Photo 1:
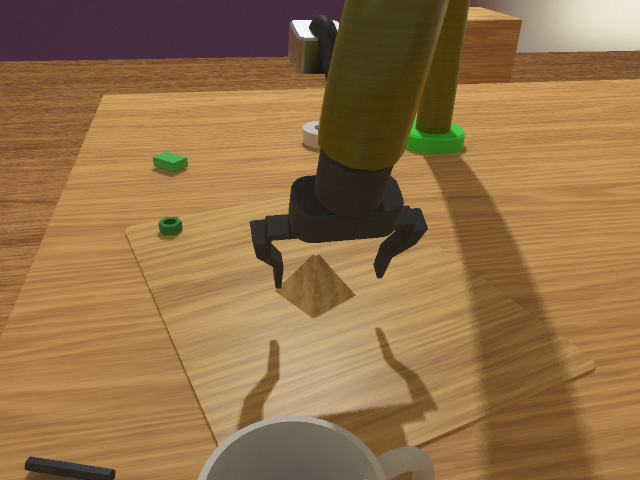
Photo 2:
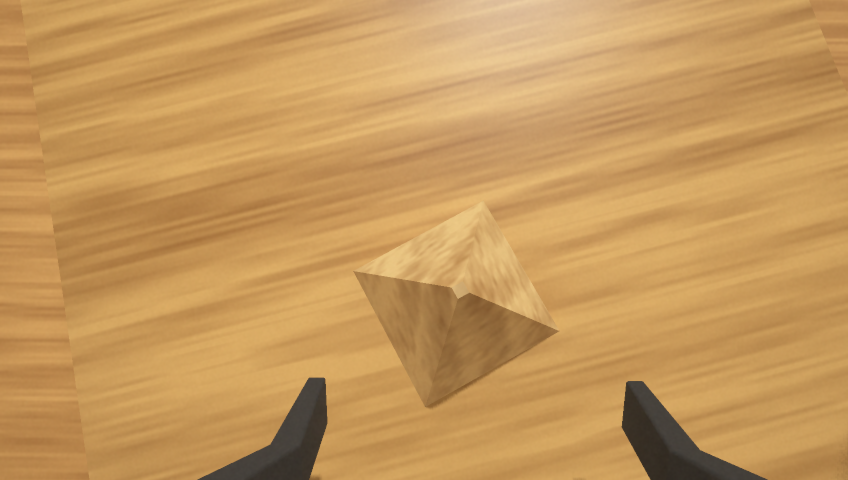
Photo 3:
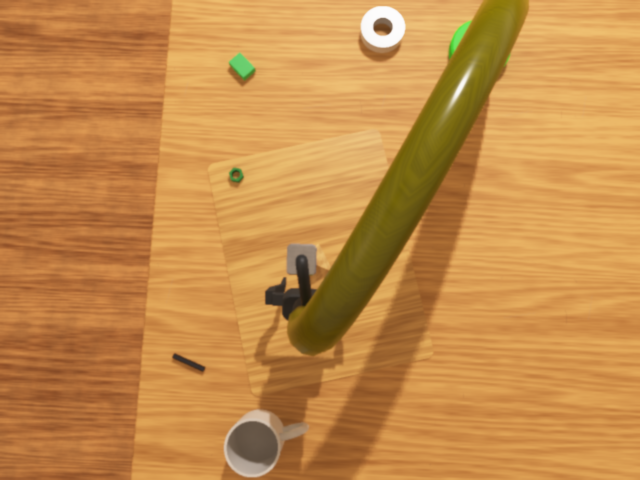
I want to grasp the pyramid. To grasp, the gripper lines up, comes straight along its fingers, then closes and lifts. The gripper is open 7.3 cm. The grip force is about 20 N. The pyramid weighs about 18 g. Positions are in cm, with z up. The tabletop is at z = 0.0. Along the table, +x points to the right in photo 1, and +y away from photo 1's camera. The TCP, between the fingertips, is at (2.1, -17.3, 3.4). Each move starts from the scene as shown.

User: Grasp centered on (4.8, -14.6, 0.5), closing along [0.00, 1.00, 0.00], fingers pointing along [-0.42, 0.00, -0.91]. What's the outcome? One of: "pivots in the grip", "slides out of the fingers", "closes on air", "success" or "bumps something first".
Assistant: closes on air

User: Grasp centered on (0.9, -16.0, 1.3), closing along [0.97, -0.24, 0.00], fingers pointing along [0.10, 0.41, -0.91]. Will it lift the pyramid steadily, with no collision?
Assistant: No.
